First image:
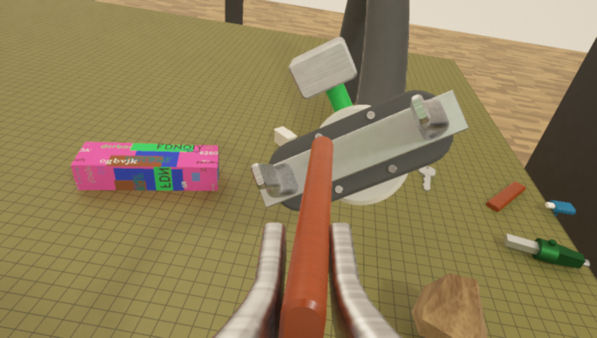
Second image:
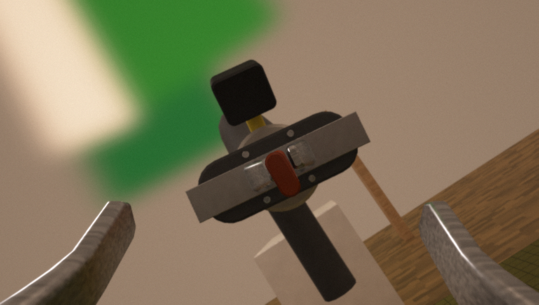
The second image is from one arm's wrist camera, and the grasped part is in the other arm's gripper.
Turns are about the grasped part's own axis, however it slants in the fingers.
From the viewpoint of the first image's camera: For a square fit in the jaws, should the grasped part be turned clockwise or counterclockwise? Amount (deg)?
5.5° counterclockwise
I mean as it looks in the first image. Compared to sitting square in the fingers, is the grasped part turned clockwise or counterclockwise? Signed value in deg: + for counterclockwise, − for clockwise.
-5.5
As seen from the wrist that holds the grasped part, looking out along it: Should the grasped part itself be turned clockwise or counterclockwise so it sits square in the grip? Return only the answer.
Counterclockwise
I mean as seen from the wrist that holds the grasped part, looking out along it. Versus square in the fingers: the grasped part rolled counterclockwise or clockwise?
Clockwise
